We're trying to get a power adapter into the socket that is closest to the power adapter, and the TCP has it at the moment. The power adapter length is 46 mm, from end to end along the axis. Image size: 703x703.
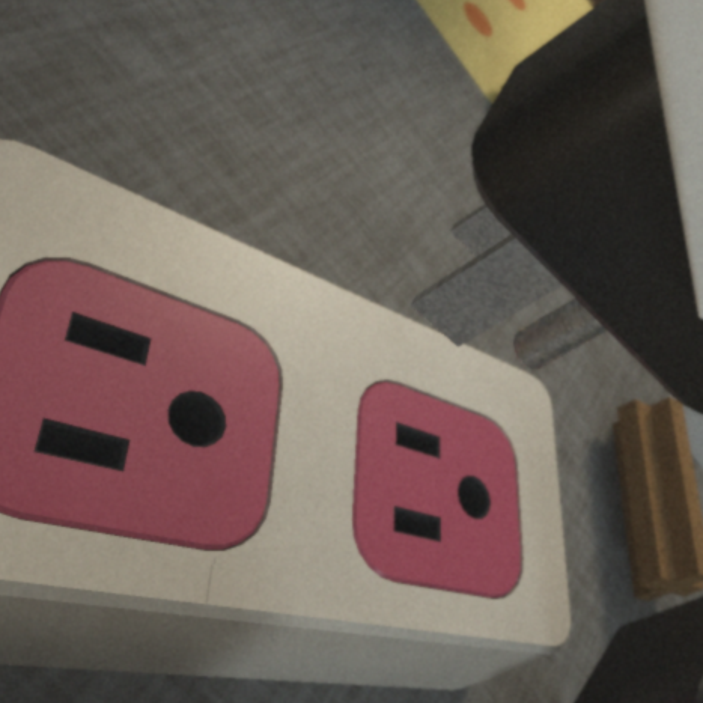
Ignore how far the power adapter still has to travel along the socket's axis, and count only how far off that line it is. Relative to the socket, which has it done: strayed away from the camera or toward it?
away
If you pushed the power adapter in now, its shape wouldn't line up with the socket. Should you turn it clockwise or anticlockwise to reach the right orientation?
Turn it anticlockwise.
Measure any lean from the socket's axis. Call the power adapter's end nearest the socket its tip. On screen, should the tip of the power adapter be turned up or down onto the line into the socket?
up
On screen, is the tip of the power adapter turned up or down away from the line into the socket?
down
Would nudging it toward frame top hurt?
No
